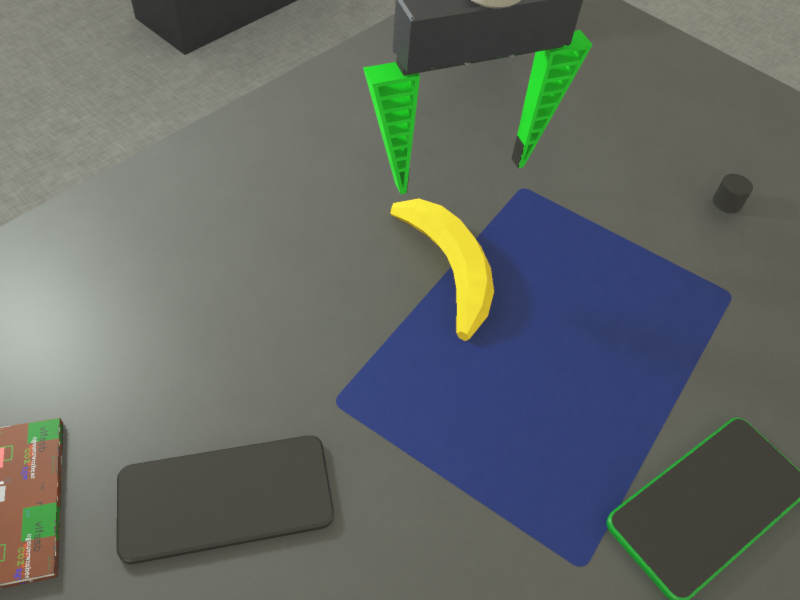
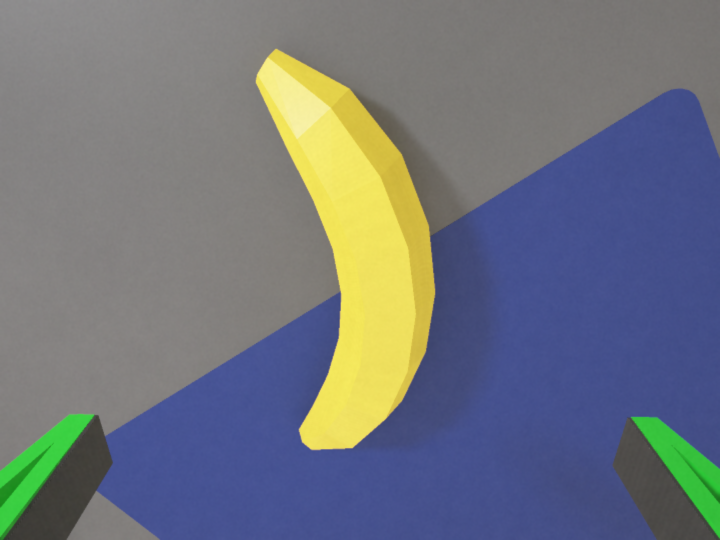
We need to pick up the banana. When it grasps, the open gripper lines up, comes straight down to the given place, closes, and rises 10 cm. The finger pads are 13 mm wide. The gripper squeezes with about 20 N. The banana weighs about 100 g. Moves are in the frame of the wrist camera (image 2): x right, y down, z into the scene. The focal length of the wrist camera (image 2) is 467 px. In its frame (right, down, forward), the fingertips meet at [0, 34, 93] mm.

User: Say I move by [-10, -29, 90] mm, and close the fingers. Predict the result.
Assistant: It's held firmly, and lifts cleanly.

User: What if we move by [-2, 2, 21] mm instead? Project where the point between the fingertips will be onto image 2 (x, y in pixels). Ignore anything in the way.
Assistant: [352, 416]

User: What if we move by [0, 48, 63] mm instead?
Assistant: [361, 514]

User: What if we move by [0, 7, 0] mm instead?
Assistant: [362, 477]

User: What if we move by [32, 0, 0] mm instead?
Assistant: [522, 440]

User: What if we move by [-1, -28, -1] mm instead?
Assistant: [356, 301]

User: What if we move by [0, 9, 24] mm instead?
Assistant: [361, 443]

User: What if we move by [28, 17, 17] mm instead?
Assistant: [482, 487]
